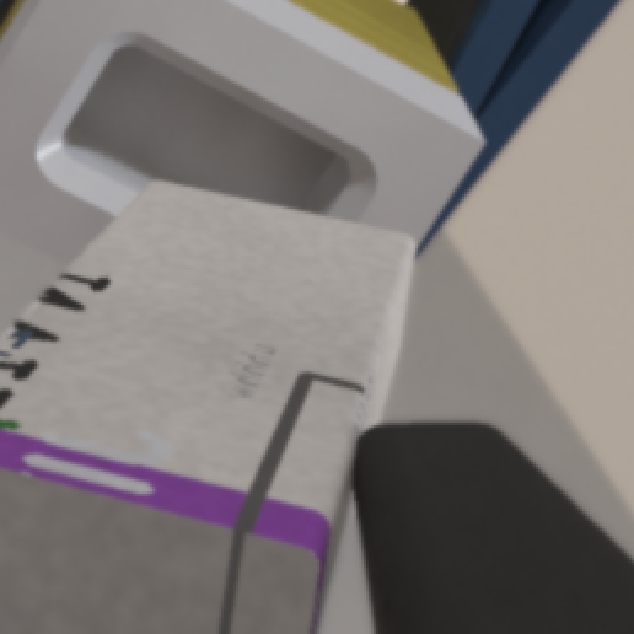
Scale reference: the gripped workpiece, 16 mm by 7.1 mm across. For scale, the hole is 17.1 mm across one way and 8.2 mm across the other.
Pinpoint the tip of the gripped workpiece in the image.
(271, 266)

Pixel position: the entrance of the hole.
(209, 167)

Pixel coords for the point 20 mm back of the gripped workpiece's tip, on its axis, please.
(184, 418)

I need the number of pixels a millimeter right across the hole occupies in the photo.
16.5

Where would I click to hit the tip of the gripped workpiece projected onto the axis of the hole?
(214, 213)

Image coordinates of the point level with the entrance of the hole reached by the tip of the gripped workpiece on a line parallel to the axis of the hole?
(262, 218)

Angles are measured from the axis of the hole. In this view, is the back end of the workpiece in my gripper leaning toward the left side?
Yes

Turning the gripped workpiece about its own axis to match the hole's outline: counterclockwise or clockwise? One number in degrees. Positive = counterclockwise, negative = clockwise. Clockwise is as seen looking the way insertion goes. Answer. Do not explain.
-23

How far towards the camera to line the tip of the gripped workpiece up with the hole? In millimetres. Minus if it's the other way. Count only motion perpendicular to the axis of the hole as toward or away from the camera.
3.9

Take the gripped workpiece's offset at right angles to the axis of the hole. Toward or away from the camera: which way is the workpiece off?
Away from the camera

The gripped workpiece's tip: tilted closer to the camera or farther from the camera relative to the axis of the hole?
farther
